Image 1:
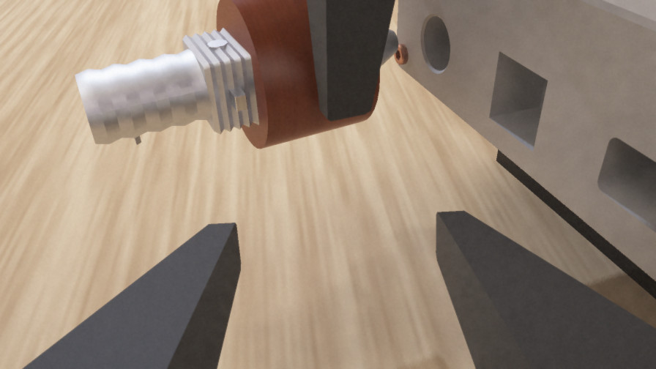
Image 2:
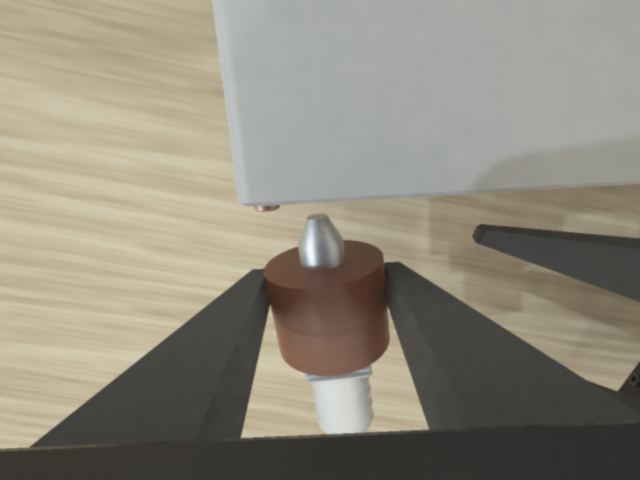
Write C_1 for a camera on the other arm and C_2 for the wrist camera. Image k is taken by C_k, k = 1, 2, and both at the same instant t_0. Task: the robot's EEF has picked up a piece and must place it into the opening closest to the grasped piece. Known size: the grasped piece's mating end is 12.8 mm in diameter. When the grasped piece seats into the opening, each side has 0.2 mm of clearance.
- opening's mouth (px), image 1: (434, 44)
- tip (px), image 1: (392, 41)
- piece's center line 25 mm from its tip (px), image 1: (299, 62)
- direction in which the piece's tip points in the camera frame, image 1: [0.91, -0.27, 0.33]
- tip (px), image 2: (316, 216)
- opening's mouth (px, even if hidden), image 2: (334, 183)
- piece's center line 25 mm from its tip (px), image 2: (328, 296)
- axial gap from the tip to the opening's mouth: 0.0088 m
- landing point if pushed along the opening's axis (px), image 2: (314, 184)
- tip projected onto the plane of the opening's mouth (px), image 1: (424, 36)
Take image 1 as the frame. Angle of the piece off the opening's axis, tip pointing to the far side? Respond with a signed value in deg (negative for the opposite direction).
4
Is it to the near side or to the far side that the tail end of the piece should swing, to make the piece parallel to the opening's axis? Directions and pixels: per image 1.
far side
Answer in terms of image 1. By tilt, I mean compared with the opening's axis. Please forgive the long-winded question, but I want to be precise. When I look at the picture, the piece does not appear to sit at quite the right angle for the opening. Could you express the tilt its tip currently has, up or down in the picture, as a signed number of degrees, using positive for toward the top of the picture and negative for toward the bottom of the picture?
+2°
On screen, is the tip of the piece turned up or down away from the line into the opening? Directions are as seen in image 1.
up
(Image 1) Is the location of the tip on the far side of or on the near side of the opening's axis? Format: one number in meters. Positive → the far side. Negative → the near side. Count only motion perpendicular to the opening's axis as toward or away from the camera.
0.0048
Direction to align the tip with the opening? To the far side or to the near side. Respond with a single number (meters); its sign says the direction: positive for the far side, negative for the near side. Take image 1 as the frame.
-0.0048
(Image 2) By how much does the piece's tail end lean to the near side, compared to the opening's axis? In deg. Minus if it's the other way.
-1
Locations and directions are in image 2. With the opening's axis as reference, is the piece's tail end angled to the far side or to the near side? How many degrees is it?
1° to the far side
